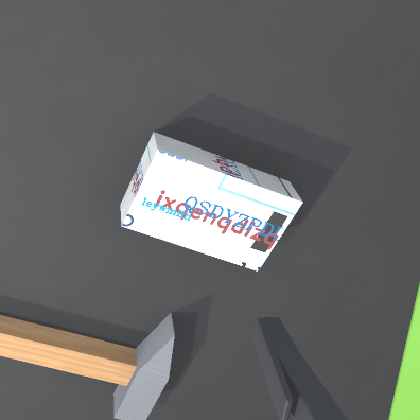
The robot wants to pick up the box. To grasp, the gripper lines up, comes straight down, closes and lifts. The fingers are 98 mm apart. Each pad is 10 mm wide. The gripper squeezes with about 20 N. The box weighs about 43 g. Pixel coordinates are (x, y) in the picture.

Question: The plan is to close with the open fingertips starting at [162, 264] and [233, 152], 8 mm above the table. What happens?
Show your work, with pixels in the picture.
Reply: Way in: clear.
The fingers overlap it by 21 mm from their tips.
Width at the pads: 58 mm
Once gripped, the pads press on it head-on.
Weight: about 43 g
Center of mass: [207, 203], 1 mm horizontally from the middle of where it's gripped
The pads can hold that.
Answer: It's held firmly, and lifts cleanly.
